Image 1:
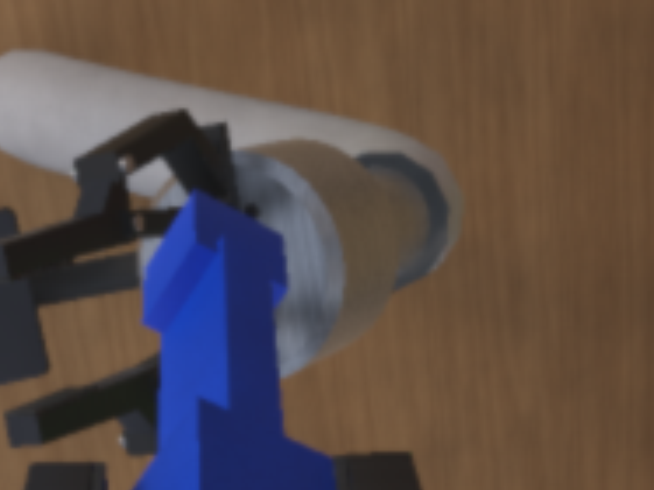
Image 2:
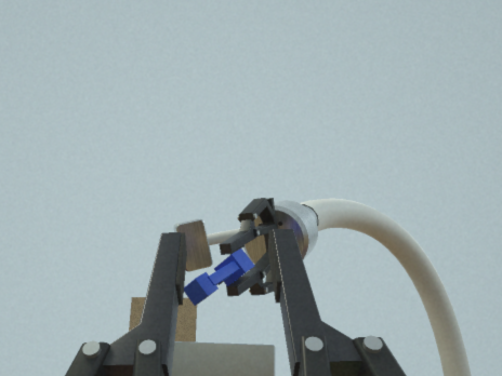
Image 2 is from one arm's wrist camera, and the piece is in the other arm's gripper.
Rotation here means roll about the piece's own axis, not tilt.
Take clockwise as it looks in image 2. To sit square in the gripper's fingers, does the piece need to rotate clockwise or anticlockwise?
Clockwise

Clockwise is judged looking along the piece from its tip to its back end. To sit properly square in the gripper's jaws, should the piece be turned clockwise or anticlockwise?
Clockwise

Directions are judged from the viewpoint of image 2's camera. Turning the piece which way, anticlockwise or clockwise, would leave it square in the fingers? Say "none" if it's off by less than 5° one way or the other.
Clockwise

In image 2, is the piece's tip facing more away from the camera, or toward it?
Toward
